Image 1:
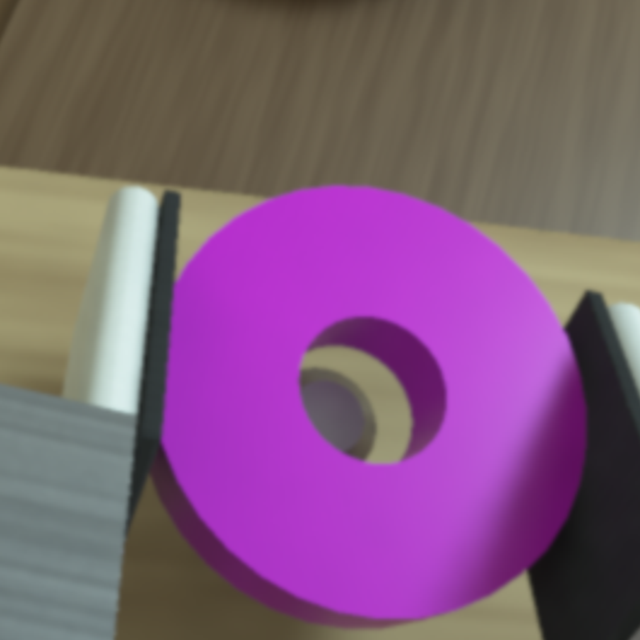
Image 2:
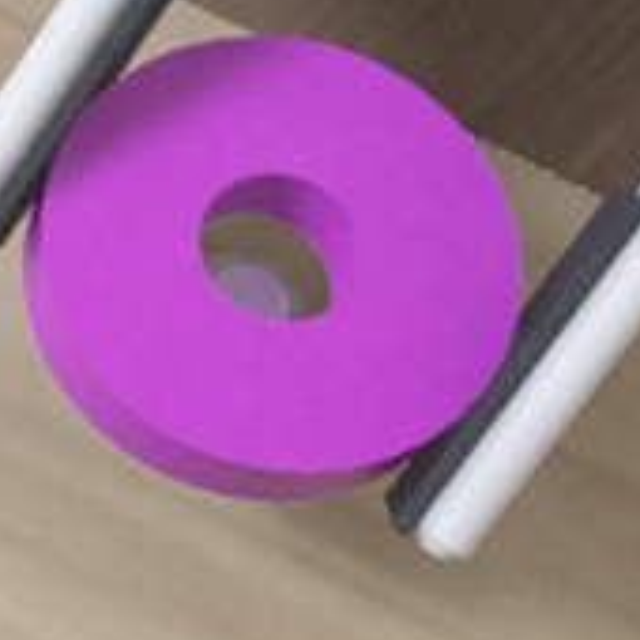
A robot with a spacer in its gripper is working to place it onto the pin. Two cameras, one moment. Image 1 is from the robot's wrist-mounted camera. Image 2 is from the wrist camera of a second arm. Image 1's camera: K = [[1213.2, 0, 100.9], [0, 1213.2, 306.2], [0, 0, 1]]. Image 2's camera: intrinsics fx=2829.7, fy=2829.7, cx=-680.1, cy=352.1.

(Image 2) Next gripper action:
It's lined up and straight, so slide it straight on.
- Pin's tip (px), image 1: [327, 416]
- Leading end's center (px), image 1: [342, 414]
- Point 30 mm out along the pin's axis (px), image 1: [447, 313]
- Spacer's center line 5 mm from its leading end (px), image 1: [359, 400]
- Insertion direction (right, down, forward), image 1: [-0.14, 0.35, 0.93]
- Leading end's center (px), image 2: [251, 284]
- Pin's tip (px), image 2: [246, 303]
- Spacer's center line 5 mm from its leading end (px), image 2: [267, 263]
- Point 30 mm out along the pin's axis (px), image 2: [350, 168]
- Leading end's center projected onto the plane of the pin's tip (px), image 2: [242, 296]
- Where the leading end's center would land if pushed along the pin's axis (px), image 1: [333, 422]
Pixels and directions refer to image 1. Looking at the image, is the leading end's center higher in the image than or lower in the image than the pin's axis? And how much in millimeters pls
0.5 mm lower
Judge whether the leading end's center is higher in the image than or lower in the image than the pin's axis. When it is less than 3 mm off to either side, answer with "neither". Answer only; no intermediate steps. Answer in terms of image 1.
neither
